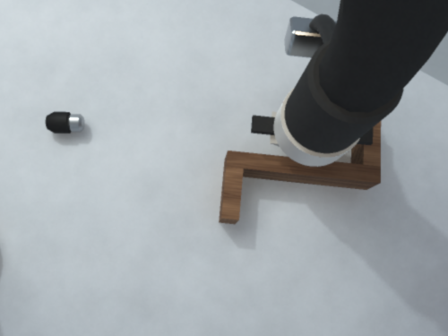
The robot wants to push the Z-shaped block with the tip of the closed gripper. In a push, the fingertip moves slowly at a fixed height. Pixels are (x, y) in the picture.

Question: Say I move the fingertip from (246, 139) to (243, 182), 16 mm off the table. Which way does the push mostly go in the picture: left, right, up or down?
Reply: down

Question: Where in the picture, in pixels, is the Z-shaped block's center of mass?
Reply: (299, 170)

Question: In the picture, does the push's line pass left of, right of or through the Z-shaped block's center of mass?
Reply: Left of it

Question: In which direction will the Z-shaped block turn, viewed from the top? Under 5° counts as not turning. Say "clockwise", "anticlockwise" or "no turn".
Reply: anticlockwise
